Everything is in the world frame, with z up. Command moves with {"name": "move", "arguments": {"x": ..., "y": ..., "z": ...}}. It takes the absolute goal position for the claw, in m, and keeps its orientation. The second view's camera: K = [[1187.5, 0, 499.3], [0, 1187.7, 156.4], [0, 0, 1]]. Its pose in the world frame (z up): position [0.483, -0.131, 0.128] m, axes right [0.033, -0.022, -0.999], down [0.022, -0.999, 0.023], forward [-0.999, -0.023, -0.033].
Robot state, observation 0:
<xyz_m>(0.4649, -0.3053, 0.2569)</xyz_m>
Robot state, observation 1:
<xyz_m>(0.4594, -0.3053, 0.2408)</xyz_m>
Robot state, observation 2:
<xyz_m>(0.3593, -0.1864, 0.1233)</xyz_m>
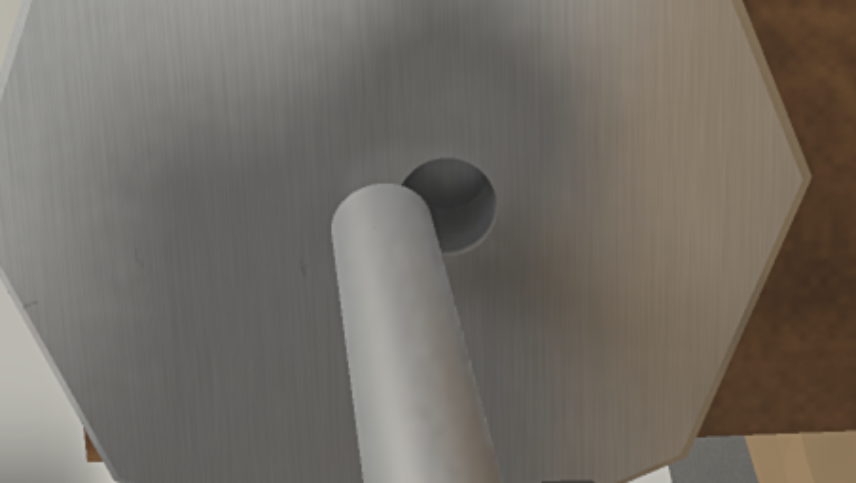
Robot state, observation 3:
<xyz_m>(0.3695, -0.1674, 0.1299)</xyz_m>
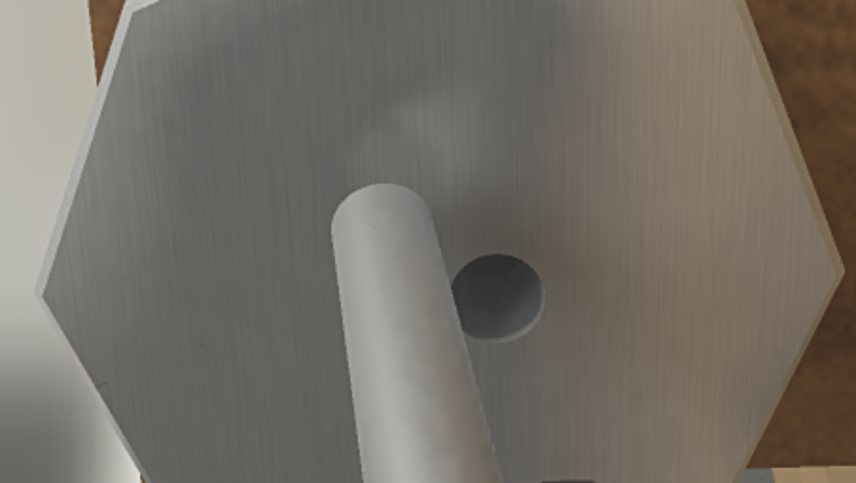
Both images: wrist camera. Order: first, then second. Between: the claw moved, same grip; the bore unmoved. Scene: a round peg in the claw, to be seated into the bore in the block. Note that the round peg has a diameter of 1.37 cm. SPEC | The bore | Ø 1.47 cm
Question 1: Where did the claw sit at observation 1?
(0.4594, -0.3053, 0.2408)
